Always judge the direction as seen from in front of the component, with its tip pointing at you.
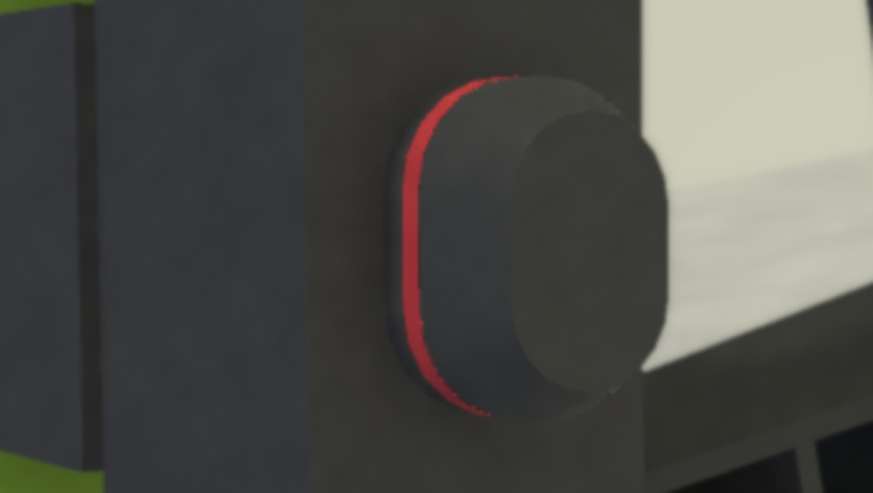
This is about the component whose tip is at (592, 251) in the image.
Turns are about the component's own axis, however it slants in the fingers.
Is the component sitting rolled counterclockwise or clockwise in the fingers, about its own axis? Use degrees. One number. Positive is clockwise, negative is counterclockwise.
13

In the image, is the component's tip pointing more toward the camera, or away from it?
Toward

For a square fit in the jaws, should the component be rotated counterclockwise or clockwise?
Counterclockwise
